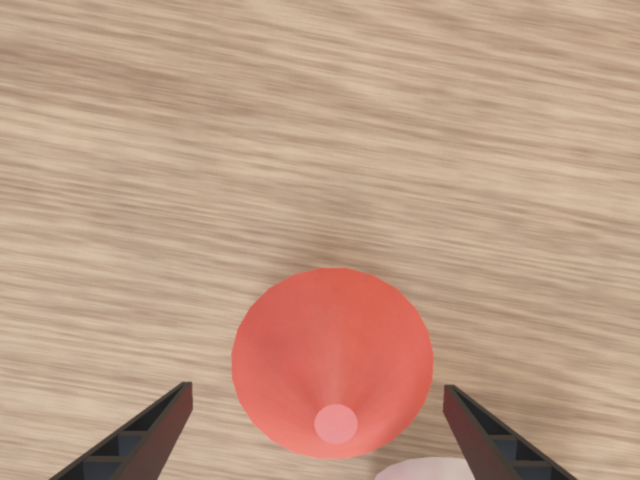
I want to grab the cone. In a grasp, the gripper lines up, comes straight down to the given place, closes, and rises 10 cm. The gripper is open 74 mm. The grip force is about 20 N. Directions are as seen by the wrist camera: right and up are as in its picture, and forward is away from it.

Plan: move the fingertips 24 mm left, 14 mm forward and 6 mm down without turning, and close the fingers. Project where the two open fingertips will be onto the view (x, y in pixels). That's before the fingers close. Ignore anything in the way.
[134, 396] and [356, 398]

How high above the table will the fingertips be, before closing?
20 mm

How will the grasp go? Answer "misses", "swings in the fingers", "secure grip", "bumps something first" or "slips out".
bumps something first

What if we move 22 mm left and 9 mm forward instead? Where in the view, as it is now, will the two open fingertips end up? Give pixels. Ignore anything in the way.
[131, 384] and [364, 387]

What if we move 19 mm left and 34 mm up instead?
[129, 281] and [380, 284]
